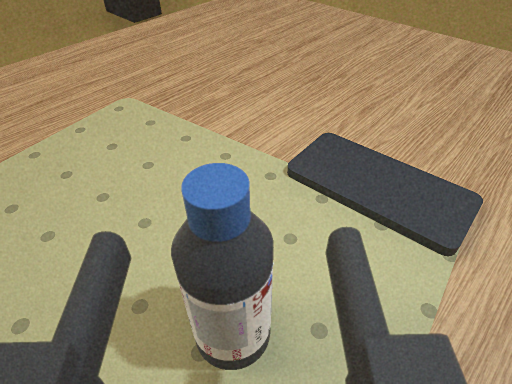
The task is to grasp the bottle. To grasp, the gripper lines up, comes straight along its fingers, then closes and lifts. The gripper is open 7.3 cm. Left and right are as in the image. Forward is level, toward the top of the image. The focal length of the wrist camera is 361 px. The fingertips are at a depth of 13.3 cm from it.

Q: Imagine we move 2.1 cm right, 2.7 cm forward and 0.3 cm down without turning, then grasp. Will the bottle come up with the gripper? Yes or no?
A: No
